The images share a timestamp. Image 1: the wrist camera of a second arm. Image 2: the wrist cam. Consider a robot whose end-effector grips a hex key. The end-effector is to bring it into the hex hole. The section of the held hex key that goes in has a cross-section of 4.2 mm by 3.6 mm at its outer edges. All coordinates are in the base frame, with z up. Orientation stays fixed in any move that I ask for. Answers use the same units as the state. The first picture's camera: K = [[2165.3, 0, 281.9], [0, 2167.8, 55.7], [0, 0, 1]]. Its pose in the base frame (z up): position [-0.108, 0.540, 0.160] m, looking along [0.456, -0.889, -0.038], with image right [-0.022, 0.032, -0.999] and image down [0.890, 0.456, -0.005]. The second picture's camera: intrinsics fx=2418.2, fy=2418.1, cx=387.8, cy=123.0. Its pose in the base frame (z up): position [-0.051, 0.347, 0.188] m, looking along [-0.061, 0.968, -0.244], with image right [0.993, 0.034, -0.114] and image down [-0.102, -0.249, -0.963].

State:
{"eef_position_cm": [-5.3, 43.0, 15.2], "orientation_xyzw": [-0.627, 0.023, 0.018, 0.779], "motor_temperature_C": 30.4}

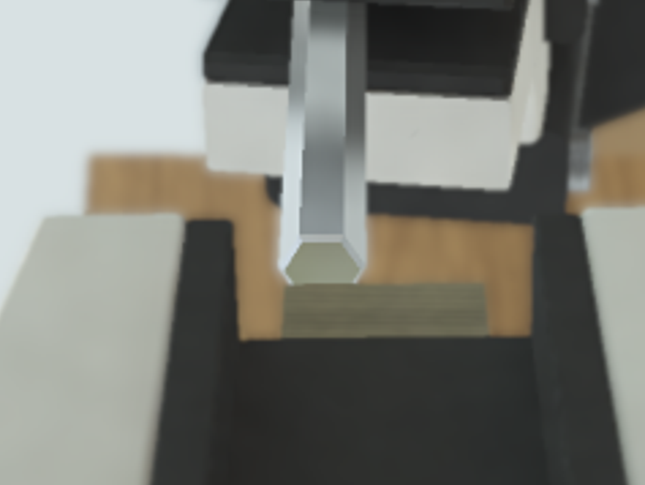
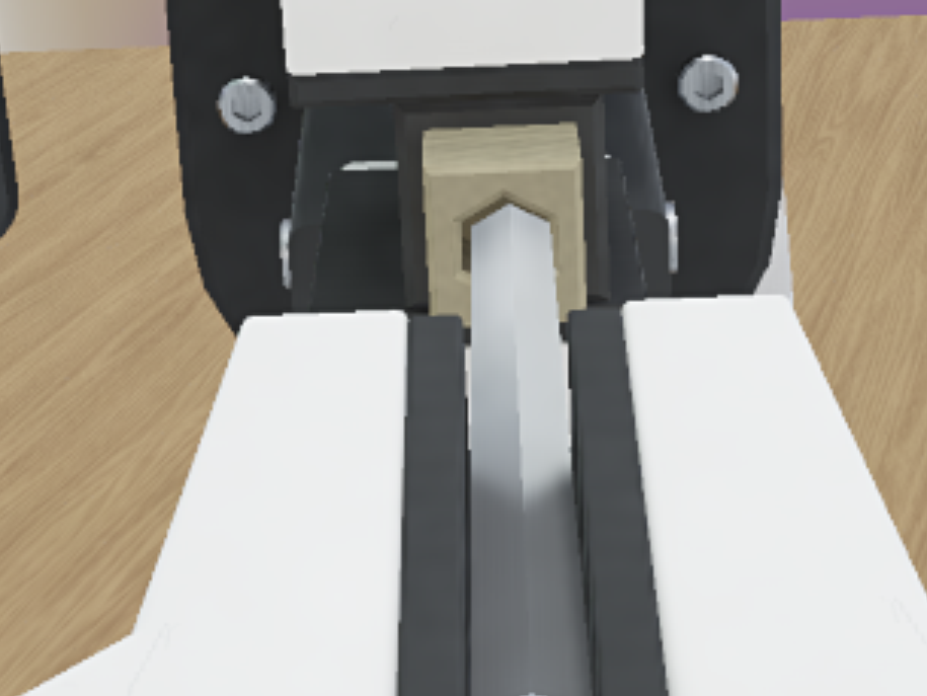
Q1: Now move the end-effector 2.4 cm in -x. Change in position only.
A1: [-2.4, 0.0, 0.0]

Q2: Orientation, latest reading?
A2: [-0.627, 0.023, 0.018, 0.779]

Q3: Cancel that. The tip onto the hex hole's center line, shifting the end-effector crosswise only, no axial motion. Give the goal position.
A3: [-5.3, 43.0, 14.9]
